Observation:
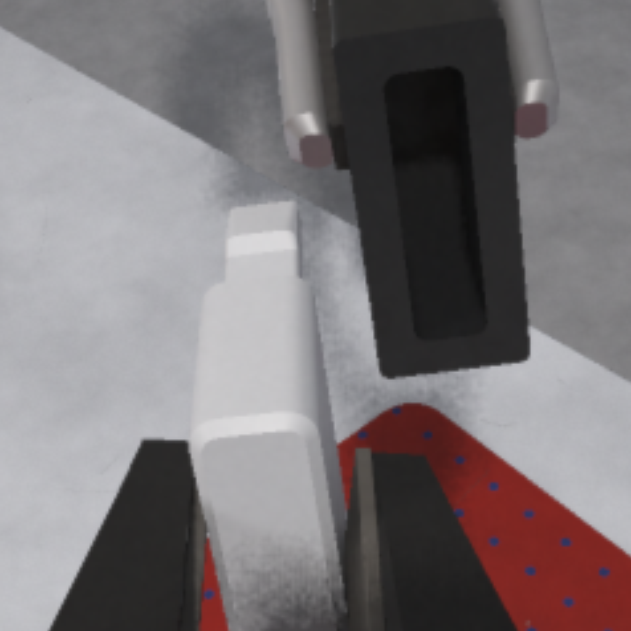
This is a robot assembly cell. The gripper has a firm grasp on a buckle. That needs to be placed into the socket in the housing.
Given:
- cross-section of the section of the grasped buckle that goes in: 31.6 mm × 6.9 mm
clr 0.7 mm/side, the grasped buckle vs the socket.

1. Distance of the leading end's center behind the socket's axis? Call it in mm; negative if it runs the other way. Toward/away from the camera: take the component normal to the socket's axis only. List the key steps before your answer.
Leading end at (282, 323), socket at (437, 211)
Gap along the axis ≈ 10.3 mm
Pushed straight in, it lands at (282, 273)
Its miss has a component of 47.1 px away from the viewer
Scale that way ≈ 7.98 px/mm
Offset = 47.1 / 7.98 = 5.9 mm
So: 5.9
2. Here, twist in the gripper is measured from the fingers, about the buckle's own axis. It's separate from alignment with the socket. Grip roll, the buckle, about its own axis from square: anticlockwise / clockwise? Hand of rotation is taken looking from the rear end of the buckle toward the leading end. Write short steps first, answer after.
Across its leading end, its midline runs from (249, 327) to (315, 319)
Square in the fingers, that would run from (249, 321) to (315, 325)
So it's rolled about 12° anticlockwise
So: Anticlockwise
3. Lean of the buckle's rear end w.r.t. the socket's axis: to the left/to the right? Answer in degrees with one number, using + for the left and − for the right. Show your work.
Leading end at (282, 323)
30 mm back along its center line: (282, 509)
If it were straight, that would be at (282, 509)
The difference has a component of 0.0 px to the left
At about 11.48 px/mm, that's 0.0 / 11.48 = 0.0 mm
Its rear end leans asin(0.0 / 30) = 0° that way
So: 0
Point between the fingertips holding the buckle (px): (279, 491)
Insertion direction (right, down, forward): [0.02, -0.53, 0.85]
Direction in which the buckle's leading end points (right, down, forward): [0.02, -0.53, 0.85]
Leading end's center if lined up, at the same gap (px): (447, 259)
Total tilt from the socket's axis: 0 degrees
